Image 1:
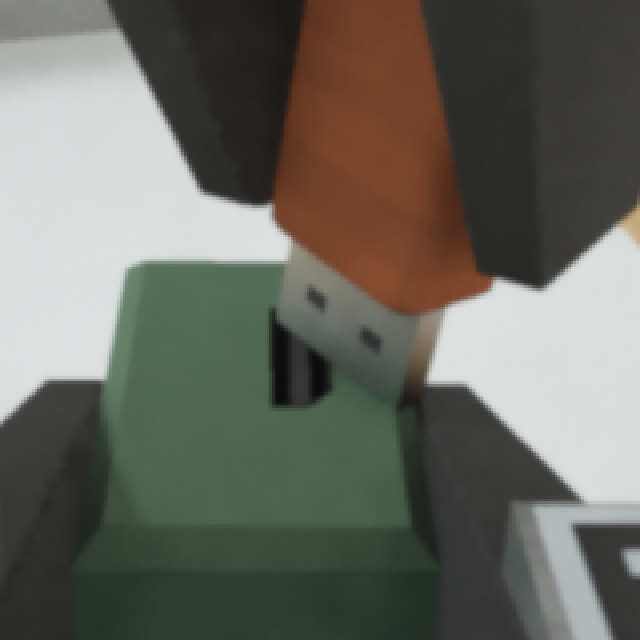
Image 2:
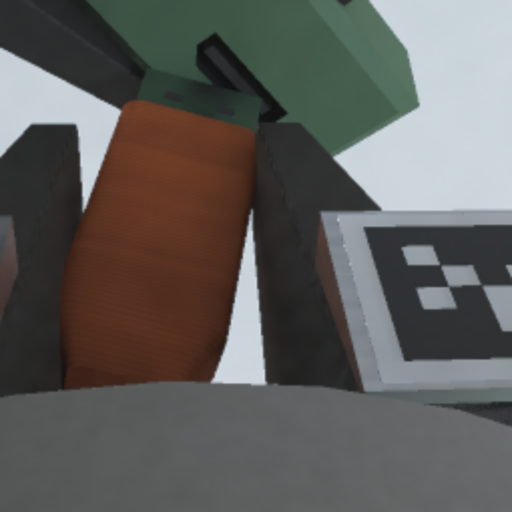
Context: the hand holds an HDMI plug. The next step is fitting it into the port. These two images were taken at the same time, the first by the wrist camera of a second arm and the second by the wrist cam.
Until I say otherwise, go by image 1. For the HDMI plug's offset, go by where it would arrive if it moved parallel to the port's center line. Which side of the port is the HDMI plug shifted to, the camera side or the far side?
The camera side, 1.4 mm.

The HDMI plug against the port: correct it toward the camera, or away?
away

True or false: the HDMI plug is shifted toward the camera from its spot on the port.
True

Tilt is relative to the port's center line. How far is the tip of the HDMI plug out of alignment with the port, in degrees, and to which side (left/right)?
8.0 degrees, left

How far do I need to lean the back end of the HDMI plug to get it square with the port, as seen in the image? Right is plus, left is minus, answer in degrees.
-8.0°

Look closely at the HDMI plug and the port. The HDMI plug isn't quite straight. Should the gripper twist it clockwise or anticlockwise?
clockwise

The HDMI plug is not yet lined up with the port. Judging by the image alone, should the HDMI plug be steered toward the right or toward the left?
Toward the left

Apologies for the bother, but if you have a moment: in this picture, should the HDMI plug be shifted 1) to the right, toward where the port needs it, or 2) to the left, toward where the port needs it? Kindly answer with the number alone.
2
